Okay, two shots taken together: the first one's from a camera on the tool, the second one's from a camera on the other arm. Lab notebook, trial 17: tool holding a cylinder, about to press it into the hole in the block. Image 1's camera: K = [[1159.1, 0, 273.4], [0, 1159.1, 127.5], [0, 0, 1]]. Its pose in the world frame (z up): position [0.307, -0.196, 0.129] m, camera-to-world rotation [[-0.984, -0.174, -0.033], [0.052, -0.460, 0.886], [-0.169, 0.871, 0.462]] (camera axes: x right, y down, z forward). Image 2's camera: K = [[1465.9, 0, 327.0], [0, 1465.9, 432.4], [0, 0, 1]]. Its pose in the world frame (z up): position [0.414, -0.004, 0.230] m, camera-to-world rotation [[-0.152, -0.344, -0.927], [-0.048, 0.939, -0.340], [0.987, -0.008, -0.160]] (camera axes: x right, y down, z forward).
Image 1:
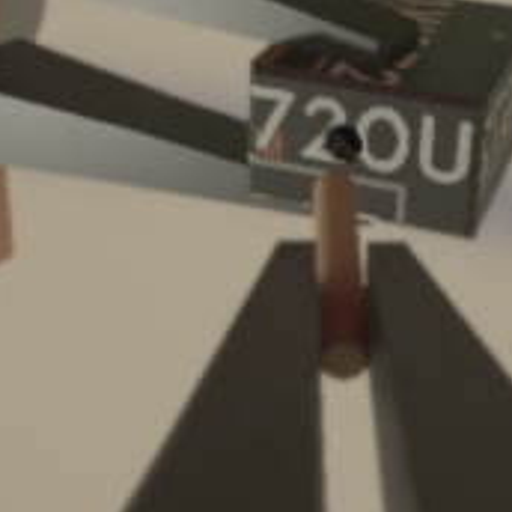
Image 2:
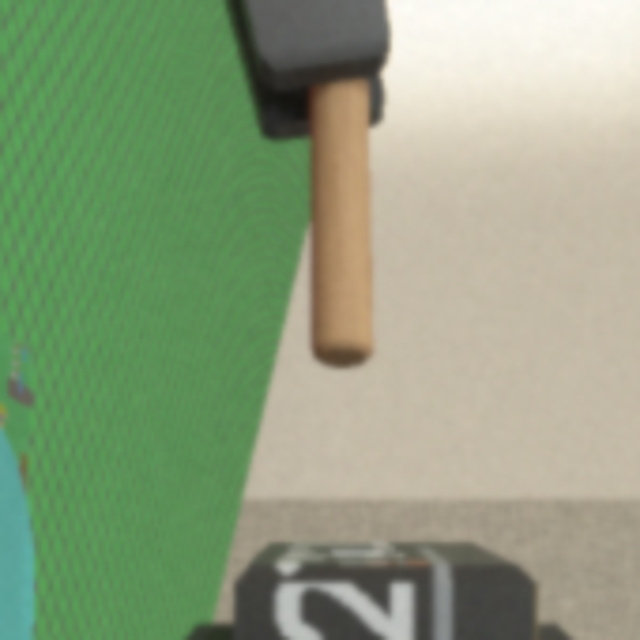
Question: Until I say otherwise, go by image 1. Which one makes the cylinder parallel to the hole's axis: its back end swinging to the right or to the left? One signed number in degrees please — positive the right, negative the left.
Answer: -20.0
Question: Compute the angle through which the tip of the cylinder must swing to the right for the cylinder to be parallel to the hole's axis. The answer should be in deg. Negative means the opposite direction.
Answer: +20.0
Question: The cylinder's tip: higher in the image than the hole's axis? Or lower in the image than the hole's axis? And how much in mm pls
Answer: 1.7 mm higher
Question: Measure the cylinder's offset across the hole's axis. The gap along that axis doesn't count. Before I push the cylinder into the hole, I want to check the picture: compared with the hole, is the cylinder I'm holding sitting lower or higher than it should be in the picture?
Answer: higher
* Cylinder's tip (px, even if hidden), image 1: (334, 187)
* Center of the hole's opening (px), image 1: (343, 143)
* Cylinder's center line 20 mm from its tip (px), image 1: (338, 261)
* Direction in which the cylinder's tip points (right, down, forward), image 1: [0.02, -0.41, 0.91]
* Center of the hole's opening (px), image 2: (363, 553)
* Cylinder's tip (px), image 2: (342, 358)
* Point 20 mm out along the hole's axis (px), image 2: (362, 328)
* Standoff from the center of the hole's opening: 17.7 mm
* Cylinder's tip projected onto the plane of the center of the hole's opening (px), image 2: (342, 550)
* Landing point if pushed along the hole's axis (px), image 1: (371, 138)
